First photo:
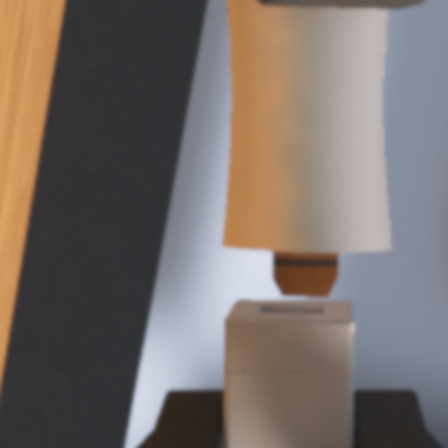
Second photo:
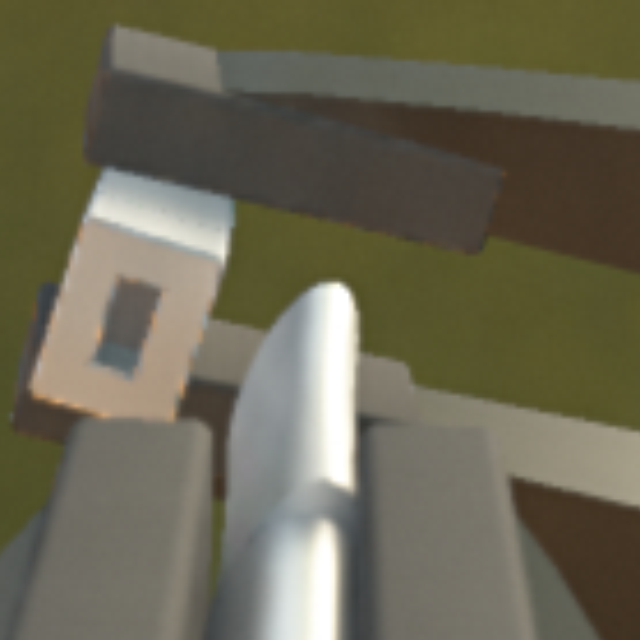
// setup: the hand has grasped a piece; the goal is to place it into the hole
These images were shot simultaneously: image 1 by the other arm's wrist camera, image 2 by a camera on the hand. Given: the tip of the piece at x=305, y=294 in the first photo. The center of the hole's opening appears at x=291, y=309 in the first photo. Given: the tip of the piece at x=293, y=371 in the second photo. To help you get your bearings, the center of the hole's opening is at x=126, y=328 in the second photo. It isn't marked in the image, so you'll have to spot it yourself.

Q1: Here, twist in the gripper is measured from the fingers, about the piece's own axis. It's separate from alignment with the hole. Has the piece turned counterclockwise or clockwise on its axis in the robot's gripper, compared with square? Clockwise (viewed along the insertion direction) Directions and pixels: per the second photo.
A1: Clockwise

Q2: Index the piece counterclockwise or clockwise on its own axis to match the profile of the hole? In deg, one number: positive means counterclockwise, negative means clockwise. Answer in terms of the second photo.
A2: 2.5

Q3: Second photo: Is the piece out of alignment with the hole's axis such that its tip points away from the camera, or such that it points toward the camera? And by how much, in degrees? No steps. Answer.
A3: 0.0°
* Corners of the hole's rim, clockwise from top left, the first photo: x=262, y=305, x=321, y=306, x=320, y=312, x=260, y=311
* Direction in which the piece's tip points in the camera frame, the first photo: [0.00, 1.00, 0.09]
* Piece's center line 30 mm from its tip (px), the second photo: x=283, y=552
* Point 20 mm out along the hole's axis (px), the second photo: x=97, y=431
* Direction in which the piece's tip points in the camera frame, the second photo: [-0.01, -0.19, 0.98]
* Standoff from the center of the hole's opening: 5 mm
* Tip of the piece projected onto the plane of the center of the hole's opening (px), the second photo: x=295, y=350
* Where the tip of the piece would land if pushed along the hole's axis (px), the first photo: x=305, y=335

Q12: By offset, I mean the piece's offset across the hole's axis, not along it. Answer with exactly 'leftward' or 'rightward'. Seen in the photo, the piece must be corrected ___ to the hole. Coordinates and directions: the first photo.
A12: leftward

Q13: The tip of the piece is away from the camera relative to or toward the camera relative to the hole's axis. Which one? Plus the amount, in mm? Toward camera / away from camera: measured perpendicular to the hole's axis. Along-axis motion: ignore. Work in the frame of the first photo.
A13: Toward, 13 mm

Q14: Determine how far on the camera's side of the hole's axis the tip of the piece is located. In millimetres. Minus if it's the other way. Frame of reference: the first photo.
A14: 13
